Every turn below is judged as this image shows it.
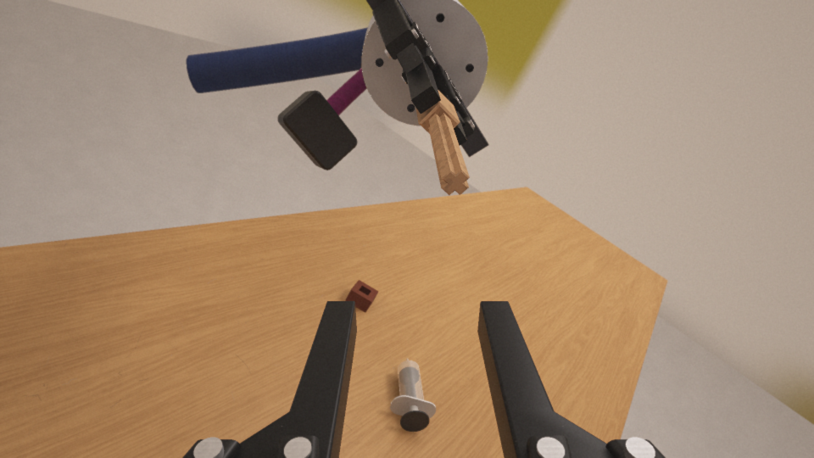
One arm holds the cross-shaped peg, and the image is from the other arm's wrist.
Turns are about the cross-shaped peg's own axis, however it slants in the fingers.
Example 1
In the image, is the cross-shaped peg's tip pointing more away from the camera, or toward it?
Toward
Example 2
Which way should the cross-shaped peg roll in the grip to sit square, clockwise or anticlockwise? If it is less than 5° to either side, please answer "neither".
Clockwise
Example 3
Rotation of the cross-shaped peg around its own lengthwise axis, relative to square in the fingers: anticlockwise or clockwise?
Anticlockwise
